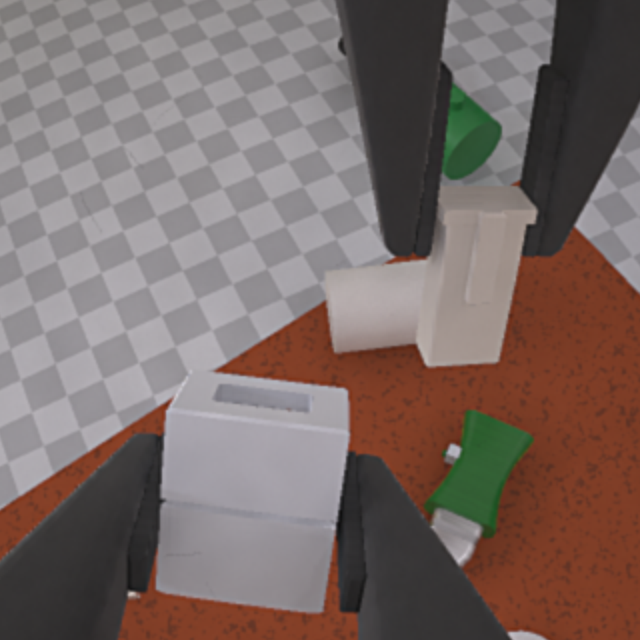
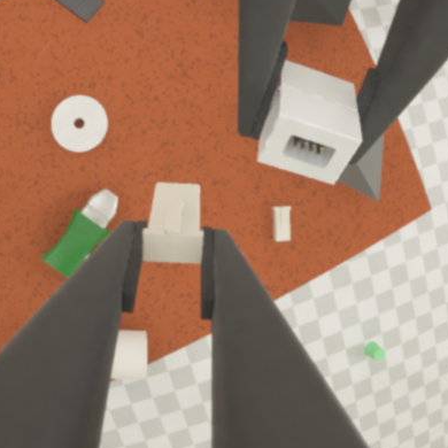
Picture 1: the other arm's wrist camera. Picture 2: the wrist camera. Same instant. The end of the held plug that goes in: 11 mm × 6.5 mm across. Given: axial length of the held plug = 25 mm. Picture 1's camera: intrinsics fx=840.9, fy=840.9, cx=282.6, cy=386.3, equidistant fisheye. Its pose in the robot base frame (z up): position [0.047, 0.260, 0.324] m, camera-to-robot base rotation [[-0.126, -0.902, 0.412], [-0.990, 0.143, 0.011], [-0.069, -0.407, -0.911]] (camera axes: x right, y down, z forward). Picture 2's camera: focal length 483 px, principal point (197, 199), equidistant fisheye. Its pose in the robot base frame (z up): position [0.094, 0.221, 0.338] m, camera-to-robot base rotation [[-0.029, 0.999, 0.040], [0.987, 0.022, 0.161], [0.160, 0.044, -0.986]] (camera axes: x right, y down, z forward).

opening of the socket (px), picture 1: (263, 397)
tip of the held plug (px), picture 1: (456, 352)
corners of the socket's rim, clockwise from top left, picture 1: (219, 382), (313, 394), (311, 413), (211, 400)
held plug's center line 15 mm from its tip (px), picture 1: (472, 262)
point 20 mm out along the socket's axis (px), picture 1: (282, 226)
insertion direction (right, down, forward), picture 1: [-0.11, 0.95, 0.31]
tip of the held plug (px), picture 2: (177, 194)
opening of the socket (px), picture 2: (308, 152)
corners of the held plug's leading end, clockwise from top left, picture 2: (156, 182), (199, 183), (198, 206), (156, 204)
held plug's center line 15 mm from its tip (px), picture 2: (174, 224)
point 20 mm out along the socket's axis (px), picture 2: (308, 218)
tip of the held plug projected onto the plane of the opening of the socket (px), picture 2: (179, 187)
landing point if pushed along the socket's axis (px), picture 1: (454, 367)

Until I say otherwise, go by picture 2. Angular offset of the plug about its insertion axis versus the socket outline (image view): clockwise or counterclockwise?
counterclockwise

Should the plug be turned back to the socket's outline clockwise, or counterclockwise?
clockwise

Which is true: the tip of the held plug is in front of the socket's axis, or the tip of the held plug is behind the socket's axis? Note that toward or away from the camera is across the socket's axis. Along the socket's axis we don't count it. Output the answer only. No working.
behind

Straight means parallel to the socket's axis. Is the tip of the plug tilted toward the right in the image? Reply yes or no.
no

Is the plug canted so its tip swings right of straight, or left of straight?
Left

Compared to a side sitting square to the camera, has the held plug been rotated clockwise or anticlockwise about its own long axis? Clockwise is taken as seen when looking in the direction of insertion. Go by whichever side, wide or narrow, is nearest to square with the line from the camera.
anticlockwise

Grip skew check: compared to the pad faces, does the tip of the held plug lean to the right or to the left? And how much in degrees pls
0 deg

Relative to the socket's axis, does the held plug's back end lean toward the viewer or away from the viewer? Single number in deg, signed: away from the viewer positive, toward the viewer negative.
-21

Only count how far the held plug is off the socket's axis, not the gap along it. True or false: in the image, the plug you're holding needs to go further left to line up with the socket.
False
